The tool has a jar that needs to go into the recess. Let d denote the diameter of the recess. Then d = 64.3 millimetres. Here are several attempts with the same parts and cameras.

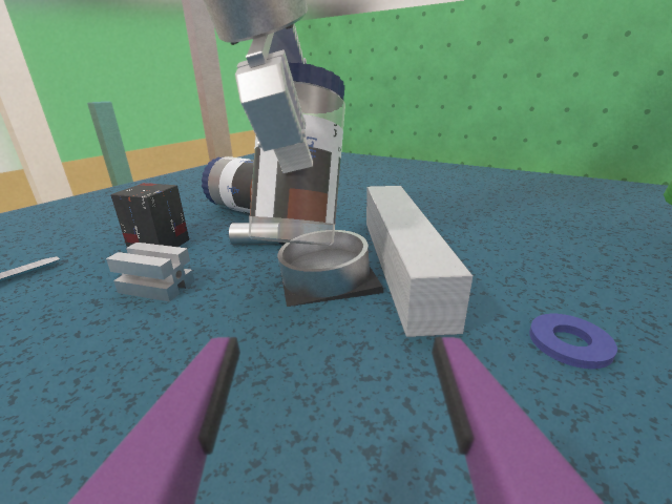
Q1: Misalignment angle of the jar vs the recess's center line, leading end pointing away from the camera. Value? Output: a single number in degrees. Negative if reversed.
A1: -24
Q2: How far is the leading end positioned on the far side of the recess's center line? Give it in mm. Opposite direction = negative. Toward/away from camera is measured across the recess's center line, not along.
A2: -8.3
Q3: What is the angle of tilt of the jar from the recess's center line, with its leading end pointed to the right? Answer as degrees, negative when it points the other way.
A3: -14
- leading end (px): (291, 241)

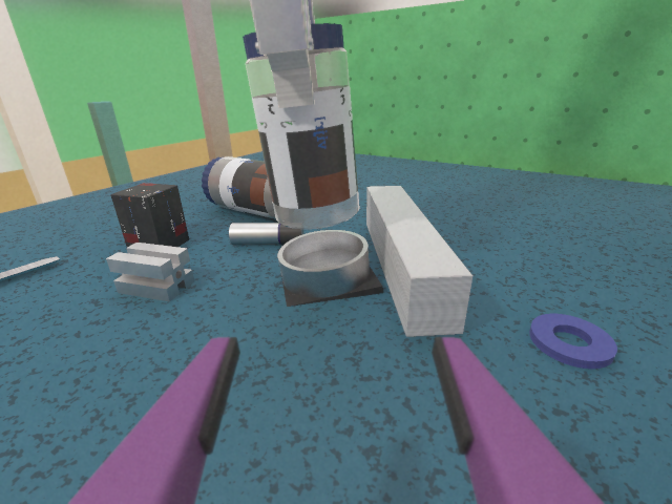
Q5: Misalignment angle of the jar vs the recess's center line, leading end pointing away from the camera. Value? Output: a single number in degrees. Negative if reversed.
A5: 0
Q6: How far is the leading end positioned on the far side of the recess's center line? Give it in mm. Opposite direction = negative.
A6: 0.0
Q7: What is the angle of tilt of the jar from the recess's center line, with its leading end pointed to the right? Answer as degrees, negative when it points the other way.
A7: 0
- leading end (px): (317, 213)

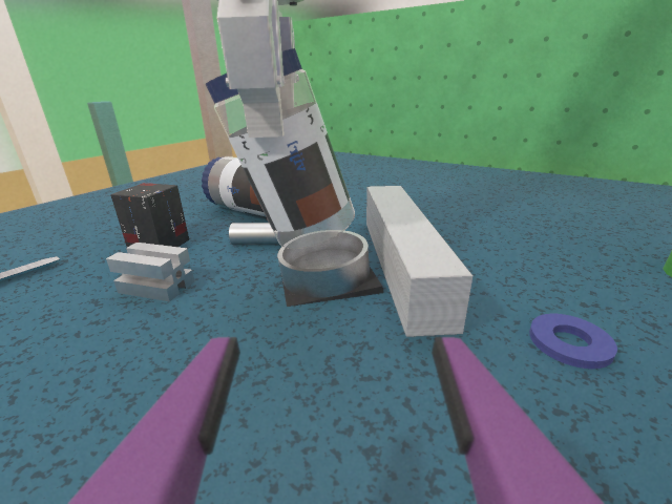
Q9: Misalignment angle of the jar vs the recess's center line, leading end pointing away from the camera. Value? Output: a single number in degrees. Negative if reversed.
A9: 0
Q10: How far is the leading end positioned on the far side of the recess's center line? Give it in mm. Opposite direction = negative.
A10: 1.7
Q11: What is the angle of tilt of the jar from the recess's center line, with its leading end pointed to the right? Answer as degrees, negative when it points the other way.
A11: 13
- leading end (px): (317, 227)

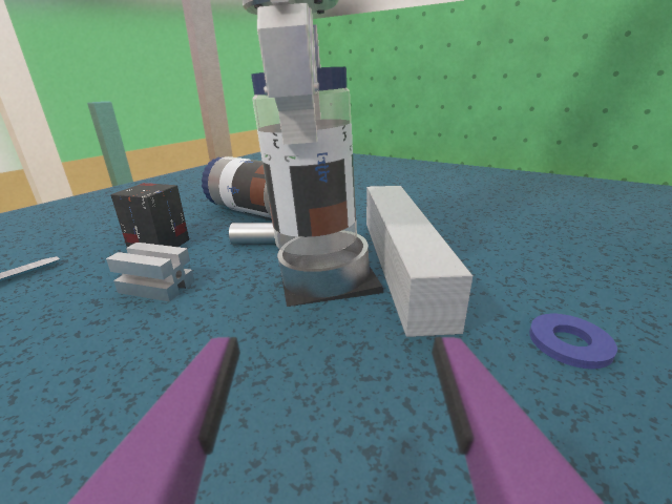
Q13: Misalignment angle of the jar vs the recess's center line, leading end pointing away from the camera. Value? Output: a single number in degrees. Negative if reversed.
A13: -1
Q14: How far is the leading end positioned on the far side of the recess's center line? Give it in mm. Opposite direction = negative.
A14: -0.2
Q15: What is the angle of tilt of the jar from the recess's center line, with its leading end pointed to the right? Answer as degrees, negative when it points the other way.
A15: -2
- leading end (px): (316, 239)

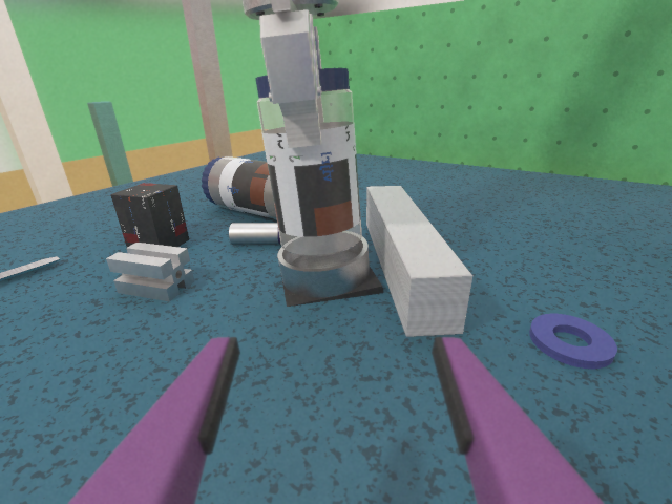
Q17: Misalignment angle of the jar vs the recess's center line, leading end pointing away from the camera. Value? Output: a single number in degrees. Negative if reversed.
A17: -3
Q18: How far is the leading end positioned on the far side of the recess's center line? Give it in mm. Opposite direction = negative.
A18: 0.0
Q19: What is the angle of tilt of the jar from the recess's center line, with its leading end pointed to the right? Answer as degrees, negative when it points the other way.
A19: -1
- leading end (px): (321, 240)

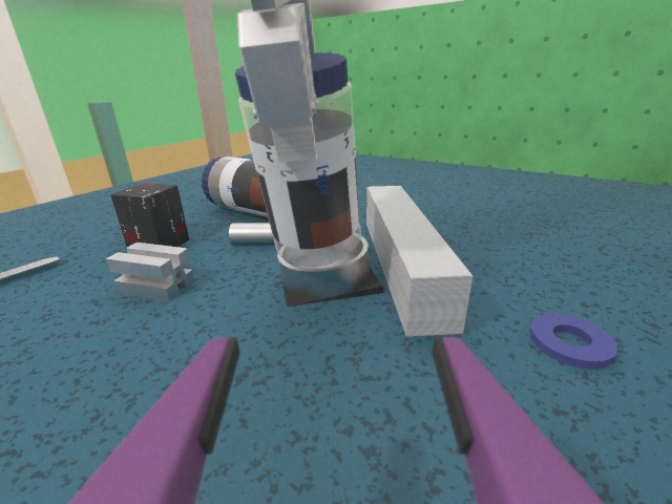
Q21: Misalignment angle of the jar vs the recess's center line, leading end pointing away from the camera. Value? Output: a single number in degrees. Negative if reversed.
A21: 11
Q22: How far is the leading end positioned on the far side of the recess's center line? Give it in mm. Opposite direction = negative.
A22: -14.1
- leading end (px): (318, 240)

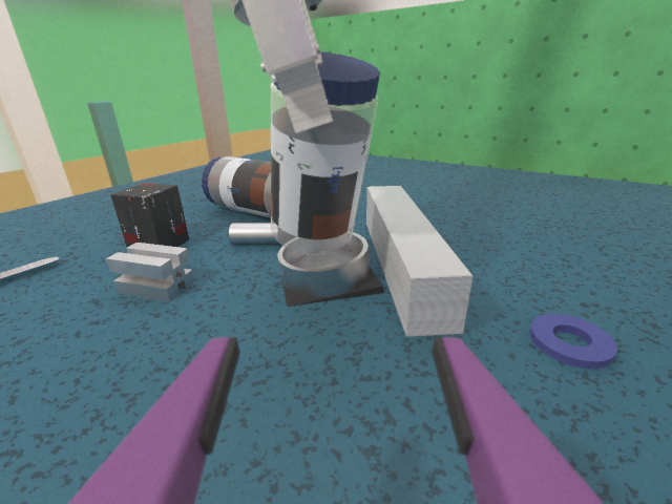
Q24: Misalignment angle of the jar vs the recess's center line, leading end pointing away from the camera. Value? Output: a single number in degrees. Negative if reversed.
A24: 15
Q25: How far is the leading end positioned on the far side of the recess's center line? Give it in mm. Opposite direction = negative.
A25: 2.8
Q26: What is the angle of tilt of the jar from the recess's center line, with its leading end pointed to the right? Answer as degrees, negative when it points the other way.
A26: -11
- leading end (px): (311, 229)

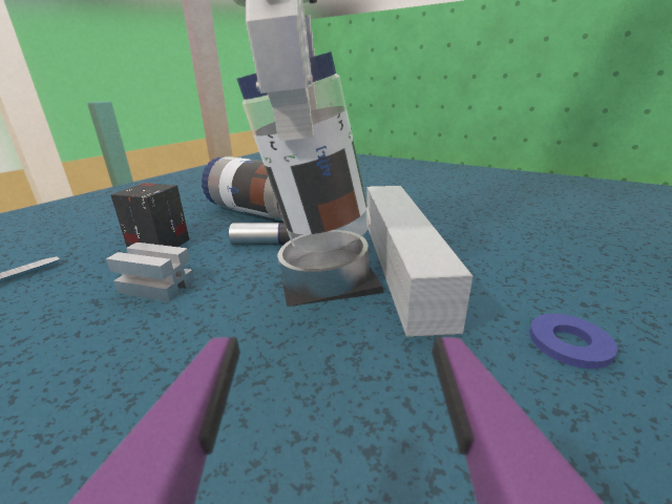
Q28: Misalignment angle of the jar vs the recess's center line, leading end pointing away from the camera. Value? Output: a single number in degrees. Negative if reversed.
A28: 2
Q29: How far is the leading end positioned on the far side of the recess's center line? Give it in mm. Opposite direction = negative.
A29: -0.9
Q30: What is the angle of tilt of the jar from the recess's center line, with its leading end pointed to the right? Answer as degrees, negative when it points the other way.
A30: 8
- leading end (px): (331, 231)
